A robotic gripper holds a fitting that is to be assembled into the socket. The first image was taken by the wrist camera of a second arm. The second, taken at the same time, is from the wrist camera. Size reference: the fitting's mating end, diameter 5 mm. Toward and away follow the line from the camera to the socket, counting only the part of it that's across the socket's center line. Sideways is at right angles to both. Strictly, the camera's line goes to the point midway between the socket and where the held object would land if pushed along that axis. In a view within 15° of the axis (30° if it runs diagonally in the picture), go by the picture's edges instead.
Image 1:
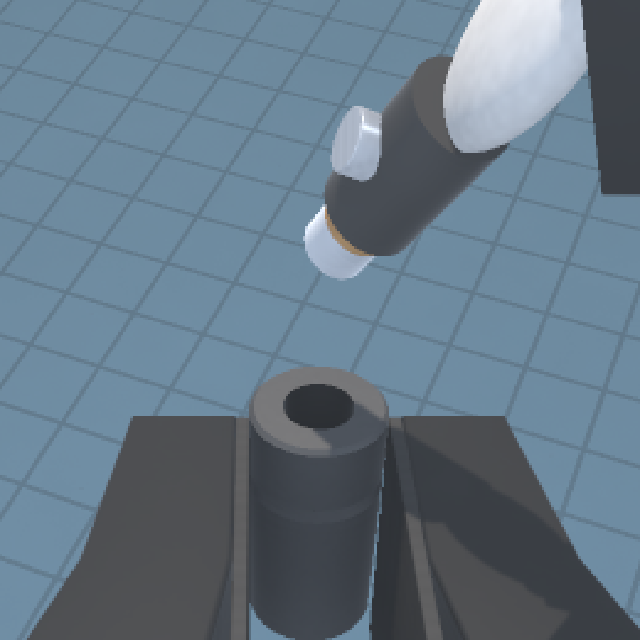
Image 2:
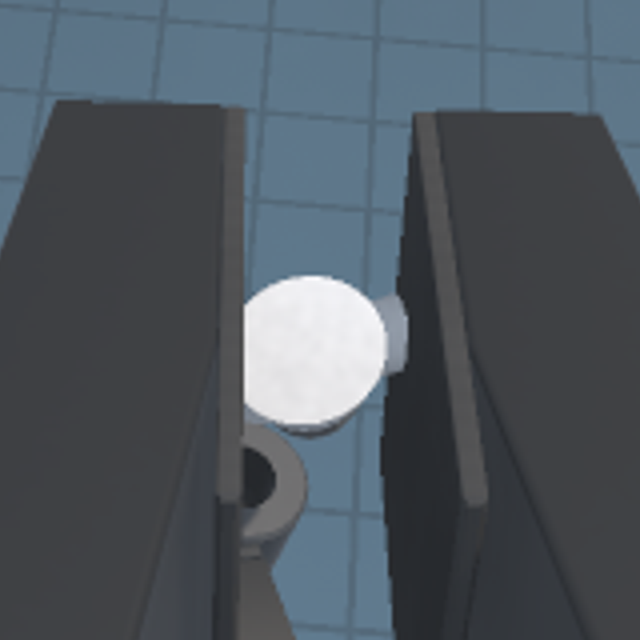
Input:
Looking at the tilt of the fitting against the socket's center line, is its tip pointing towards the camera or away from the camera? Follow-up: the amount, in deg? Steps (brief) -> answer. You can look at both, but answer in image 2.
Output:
If it were straight, the fitting would be seen about 37° from end-on
It's seen about 2° from end-on
Its rear end leans 37 - 2 = 35° towards the camera, so its tip points away from the camera
So: 35° away

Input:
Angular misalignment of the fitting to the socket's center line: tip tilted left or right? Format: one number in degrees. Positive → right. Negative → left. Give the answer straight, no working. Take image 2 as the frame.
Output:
1

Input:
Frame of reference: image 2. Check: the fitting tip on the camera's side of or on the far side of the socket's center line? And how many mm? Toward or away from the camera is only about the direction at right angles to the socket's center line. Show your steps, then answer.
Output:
Image 2: tip at (309, 391), socket at (240, 476)
Image 1: tip at (334, 248), socket at (319, 406)
Let g be the gap along the axis, d the offset away from image 2's camera, and s the offset to the right in image 2
s ≈ 1.9 mm
In image 2 it looks 7.7 mm out along the axis: 0.55 g + 0.84 d - 0.01 s = 7.7
In image 1 it looks 11.2 mm out along the axis: 0.78 g + 0.38 d + 0.5 s = 11.2
Solving: g = 12.7 mm, d = 0.9 mm
So: 0.9 mm to the far side
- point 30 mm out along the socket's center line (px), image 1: (340, 5)
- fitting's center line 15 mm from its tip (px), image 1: (452, 119)
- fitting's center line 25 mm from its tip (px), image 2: (308, 376)
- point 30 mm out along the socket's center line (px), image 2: (348, 244)
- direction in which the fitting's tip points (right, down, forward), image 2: [0.03, 0.03, 1.00]
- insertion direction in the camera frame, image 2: [-0.24, 0.53, 0.81]
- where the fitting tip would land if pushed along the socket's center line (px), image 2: (267, 478)
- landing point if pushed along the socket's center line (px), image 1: (325, 390)
